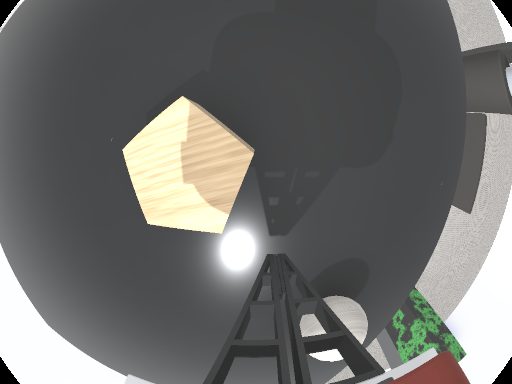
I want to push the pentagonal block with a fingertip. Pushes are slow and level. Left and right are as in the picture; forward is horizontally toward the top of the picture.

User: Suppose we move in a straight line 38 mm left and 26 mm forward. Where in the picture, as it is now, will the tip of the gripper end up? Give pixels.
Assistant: [203, 214]

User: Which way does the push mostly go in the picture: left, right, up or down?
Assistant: left

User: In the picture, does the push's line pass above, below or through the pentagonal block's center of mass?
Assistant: Below it

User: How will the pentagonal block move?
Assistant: It slides, and turns clockwise by about 10° (seen from above).

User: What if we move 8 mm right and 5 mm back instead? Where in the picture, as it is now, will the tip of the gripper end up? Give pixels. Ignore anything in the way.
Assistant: [288, 264]

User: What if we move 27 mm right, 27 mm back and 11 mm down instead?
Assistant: [311, 277]

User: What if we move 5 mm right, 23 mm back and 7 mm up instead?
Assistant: [282, 293]

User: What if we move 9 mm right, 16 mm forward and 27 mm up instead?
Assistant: [306, 264]
